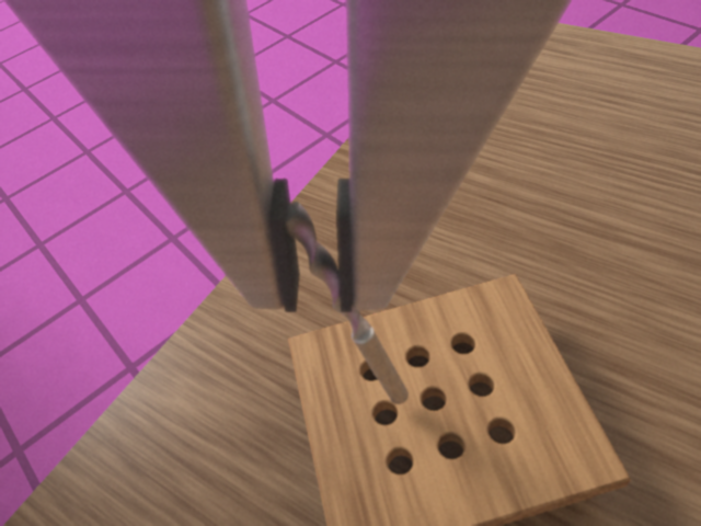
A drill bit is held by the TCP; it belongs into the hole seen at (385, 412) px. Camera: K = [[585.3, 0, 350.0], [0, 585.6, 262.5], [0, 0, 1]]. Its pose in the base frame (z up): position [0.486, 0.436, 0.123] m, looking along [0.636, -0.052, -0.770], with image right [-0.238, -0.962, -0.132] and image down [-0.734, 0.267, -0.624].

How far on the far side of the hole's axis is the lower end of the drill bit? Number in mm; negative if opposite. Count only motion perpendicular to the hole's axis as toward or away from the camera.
1

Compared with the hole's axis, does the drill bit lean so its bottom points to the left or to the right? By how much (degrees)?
Right, 11 deg

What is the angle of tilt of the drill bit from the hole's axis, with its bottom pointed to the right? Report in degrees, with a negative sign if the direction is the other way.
11

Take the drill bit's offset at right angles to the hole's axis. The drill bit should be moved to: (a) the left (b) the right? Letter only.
a

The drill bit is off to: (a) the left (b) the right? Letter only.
b

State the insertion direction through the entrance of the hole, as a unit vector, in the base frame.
[0.00, 0.00, -1.00]

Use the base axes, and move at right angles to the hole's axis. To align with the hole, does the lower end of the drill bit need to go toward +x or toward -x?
-x

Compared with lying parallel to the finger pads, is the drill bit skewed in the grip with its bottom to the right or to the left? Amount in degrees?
Right, 18 deg

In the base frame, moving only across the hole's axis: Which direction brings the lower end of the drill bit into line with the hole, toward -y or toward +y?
+y

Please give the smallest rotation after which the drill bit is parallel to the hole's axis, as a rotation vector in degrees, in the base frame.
[11, -2, 0]

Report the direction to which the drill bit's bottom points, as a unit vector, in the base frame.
[-0.04, -0.18, -0.98]

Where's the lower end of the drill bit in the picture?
(399, 396)

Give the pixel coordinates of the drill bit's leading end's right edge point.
(408, 393)

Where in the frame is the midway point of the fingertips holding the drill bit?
(319, 293)

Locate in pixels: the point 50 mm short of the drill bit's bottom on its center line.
(303, 234)

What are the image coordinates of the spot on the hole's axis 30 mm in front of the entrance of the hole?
(369, 332)

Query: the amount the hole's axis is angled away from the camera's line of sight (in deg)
25 deg

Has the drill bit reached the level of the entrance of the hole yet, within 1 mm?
No

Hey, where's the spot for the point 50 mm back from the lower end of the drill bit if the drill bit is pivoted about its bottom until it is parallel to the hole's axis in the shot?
(373, 221)

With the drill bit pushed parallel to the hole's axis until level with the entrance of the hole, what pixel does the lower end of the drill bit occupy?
(400, 404)

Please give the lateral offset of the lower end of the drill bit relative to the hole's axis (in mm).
4 mm
